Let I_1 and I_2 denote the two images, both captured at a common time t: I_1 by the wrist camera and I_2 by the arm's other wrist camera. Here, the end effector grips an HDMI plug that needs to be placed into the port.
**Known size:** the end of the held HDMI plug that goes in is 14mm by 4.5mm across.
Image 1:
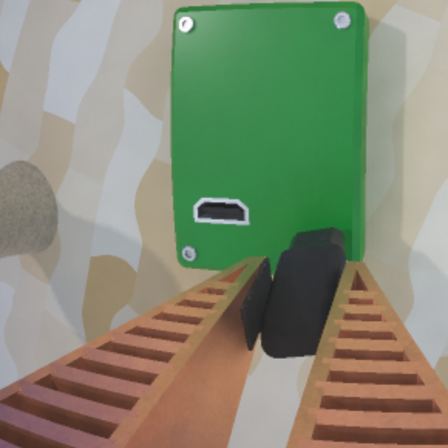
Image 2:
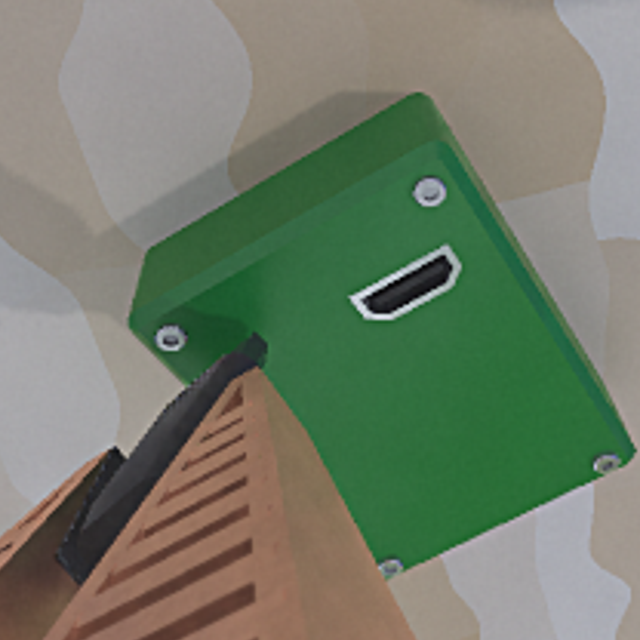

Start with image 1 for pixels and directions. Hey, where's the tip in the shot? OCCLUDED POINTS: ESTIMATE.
(317, 236)

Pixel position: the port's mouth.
(220, 211)

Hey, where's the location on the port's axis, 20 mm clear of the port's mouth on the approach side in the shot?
(191, 229)

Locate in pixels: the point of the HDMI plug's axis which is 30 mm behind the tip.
(300, 316)

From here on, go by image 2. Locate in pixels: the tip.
(232, 370)

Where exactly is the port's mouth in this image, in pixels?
(409, 287)

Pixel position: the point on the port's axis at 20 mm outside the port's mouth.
(429, 376)

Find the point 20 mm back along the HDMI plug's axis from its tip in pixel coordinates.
(189, 437)

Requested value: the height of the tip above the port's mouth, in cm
0.4 cm

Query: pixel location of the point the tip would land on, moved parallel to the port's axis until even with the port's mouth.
(233, 354)

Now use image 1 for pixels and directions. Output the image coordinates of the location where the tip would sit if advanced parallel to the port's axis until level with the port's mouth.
(319, 232)

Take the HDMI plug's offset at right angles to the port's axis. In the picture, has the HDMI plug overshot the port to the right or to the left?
It has overshot to the right.

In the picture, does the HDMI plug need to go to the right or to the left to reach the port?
It needs to go to the left.

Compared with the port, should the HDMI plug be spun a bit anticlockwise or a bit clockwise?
clockwise

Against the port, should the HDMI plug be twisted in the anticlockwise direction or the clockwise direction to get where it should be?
clockwise

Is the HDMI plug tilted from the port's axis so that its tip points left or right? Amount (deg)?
left, 1°

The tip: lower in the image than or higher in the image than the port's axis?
lower

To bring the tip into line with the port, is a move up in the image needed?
yes

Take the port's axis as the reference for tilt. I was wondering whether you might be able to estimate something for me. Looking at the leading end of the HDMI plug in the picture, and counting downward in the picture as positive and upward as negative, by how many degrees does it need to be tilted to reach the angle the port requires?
+19°

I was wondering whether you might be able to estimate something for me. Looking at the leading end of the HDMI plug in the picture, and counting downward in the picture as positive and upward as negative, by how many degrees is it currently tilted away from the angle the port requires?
-19°
